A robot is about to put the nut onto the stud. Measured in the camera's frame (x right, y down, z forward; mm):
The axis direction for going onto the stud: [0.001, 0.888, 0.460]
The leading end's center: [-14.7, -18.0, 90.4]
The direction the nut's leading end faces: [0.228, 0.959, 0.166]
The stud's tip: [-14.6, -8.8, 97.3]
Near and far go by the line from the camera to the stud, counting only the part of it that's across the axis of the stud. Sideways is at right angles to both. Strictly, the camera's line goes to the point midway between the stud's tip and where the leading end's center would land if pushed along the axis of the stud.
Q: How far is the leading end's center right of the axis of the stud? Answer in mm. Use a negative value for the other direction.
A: 0
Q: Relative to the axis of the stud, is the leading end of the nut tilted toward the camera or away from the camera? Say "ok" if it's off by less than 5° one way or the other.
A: Toward
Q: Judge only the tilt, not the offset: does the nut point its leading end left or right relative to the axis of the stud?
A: Right
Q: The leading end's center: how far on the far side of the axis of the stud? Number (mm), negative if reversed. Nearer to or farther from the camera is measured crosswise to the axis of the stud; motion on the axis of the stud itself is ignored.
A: -2
